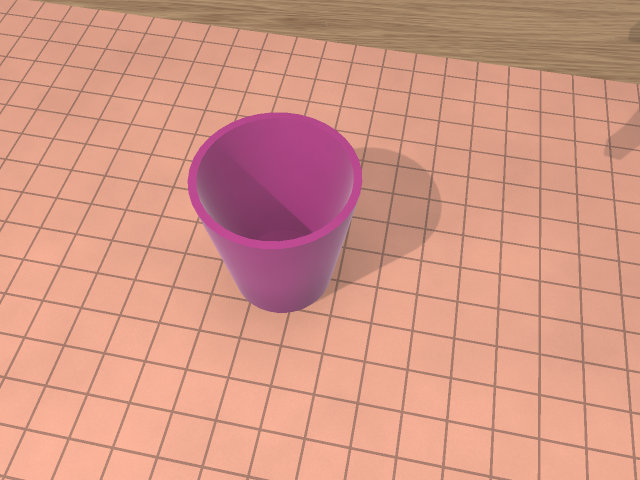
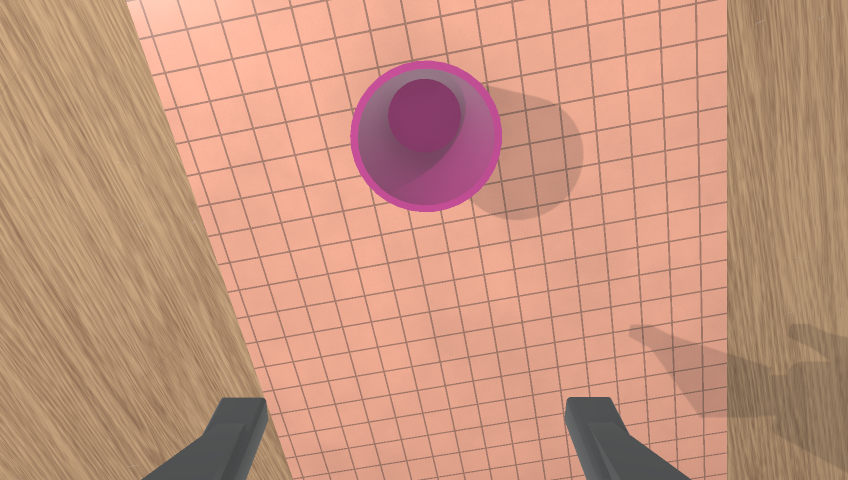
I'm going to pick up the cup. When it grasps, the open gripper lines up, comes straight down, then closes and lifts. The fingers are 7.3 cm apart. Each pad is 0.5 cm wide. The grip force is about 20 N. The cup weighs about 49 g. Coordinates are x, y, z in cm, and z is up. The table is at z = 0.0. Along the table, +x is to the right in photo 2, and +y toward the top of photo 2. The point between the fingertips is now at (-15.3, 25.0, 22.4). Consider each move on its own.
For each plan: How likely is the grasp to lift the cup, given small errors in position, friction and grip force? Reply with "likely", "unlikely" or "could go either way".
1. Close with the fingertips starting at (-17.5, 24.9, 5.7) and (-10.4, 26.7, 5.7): unlikely
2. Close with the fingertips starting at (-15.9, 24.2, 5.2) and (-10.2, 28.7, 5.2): unlikely
